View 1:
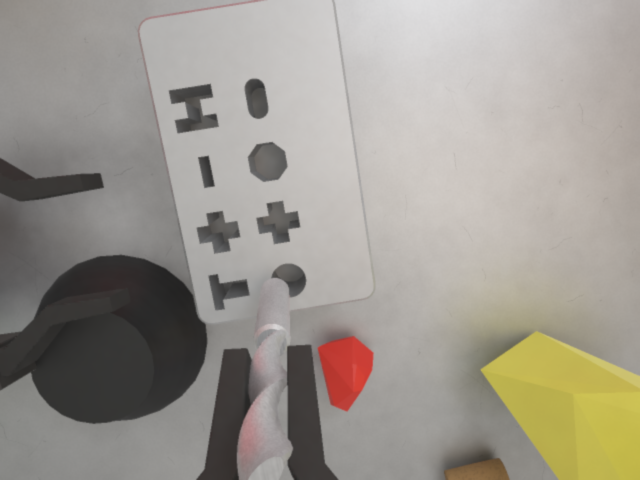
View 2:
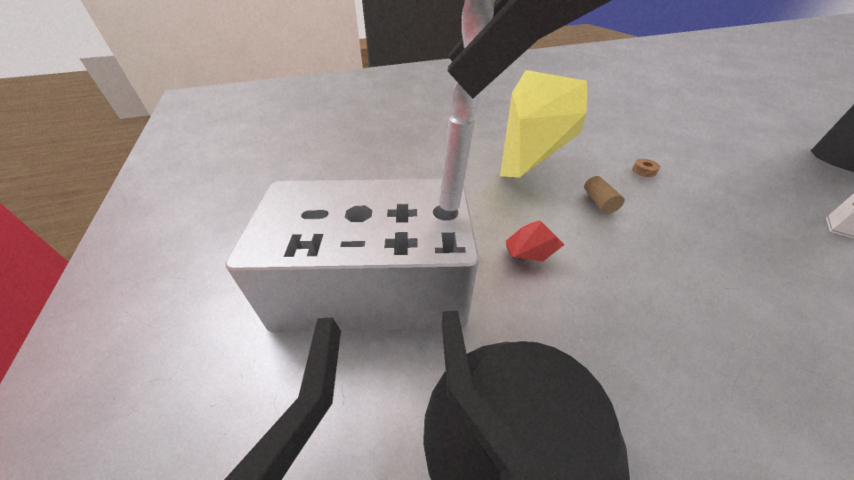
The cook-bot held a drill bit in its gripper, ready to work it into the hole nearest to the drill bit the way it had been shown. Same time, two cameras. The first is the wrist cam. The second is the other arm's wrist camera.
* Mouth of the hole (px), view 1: (288,280)
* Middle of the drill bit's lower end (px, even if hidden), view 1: (274,290)
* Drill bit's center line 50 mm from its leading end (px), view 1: (271,353)
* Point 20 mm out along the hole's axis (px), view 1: (286,295)
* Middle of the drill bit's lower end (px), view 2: (449,206)
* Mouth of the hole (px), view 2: (445,212)
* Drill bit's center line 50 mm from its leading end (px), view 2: (464,100)
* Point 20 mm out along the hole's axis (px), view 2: (447,179)
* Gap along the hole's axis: 8 mm
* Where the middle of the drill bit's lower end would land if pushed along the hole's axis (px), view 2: (448,218)
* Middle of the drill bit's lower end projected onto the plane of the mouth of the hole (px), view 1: (276,285)

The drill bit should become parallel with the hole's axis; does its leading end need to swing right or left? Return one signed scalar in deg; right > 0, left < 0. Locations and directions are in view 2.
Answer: 4

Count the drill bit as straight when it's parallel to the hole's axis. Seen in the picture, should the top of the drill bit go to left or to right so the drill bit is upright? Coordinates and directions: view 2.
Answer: left

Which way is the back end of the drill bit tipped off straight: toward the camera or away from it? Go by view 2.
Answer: The back end is tipped away from the camera.

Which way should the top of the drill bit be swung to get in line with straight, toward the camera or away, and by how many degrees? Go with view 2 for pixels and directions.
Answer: Toward the camera, 2°

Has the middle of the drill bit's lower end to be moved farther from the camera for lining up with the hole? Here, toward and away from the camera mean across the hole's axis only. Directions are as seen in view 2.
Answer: Yes

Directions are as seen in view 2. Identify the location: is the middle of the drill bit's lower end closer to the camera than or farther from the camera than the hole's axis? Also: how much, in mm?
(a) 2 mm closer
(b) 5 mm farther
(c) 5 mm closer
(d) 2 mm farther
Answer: c

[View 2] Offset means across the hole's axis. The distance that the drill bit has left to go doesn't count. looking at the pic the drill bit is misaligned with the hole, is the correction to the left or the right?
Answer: to the left
